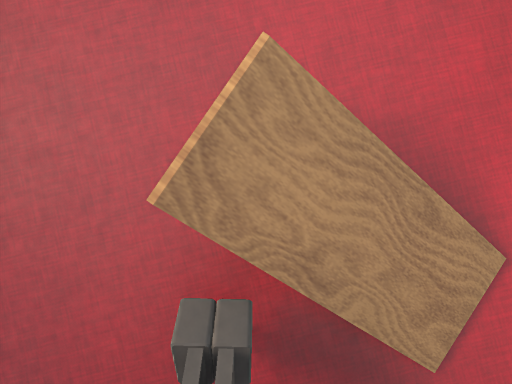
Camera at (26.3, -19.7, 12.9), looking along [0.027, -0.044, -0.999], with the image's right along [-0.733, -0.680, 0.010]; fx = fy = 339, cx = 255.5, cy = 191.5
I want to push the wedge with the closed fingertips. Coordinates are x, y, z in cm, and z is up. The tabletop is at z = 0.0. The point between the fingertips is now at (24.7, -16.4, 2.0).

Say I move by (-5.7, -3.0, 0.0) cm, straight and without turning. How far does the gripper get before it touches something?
All the way

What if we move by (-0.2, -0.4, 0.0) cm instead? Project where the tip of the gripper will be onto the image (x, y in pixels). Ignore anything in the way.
(232, 315)

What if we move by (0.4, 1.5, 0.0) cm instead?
(174, 347)

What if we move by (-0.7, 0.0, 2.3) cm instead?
(228, 369)
